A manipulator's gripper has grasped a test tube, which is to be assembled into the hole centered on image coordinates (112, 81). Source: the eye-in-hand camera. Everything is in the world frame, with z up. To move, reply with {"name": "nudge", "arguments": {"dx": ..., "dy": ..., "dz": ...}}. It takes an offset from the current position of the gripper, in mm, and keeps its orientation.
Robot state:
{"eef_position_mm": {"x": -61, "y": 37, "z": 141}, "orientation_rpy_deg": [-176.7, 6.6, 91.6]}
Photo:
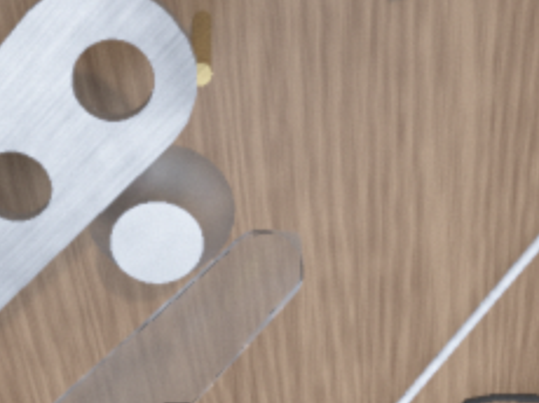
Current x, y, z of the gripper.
{"x": -61, "y": 37, "z": 141}
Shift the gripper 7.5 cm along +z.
{"name": "nudge", "arguments": {"dx": 0, "dy": 0, "dz": 75}}
